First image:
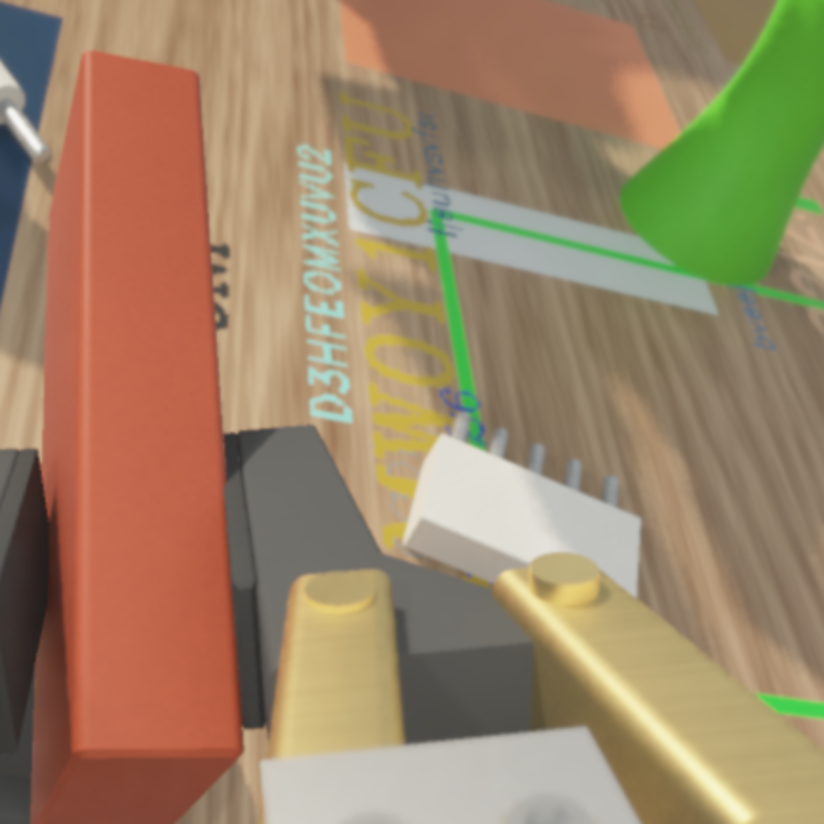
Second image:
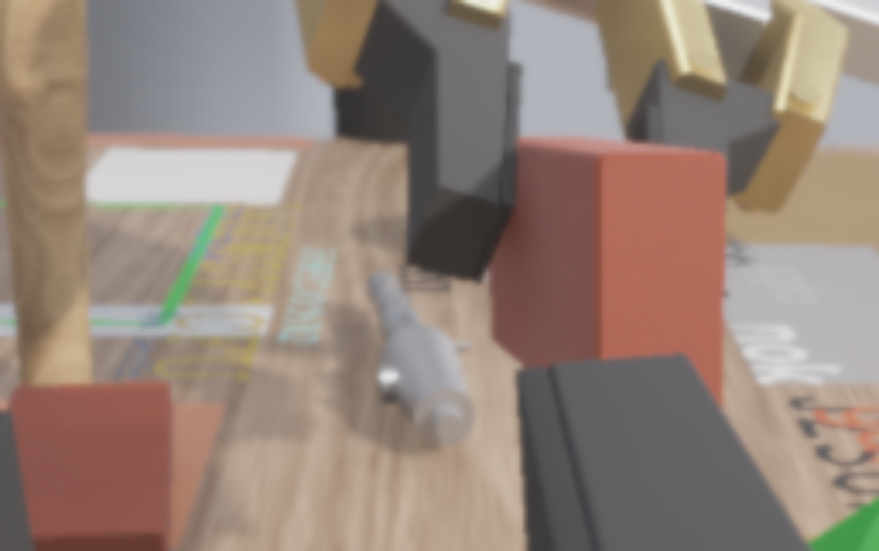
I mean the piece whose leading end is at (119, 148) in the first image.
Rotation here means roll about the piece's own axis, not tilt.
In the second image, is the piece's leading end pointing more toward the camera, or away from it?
Toward
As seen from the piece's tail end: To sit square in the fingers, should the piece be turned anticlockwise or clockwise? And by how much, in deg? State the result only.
16.9 degrees anticlockwise
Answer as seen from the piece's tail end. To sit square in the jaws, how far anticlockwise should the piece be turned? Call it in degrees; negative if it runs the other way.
16.9
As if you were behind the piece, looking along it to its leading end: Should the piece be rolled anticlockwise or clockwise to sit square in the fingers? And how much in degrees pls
16.9 degrees anticlockwise
